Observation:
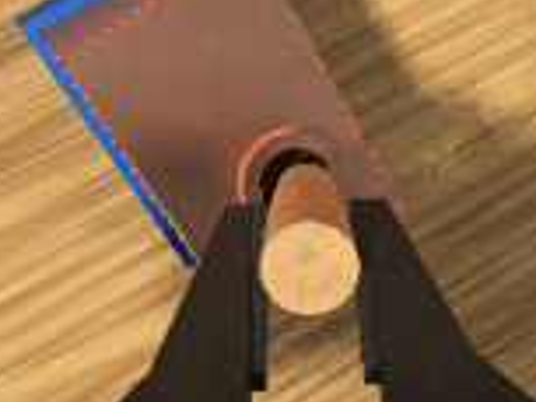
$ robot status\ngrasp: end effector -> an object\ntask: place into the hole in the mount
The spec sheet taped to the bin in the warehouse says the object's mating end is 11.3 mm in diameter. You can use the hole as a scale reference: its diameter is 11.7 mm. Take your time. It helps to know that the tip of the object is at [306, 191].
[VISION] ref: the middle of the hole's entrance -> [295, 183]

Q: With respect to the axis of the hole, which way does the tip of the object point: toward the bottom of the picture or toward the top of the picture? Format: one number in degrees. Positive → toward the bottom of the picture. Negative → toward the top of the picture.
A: -1.2
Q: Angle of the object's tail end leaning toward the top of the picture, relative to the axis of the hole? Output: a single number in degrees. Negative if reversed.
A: -1.2
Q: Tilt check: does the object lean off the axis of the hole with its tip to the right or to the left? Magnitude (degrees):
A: 16.6° right
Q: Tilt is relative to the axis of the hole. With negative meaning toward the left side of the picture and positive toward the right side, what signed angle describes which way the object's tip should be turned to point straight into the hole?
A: -16.6°
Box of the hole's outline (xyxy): [259, 147, 330, 219]
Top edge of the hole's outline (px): [294, 147]
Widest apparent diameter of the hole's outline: 74 px
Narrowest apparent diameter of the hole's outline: 69 px
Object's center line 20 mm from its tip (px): [308, 231]
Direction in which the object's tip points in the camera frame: [-0.12, -0.33, 0.94]
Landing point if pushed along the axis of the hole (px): [295, 183]
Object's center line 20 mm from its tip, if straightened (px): [349, 225]
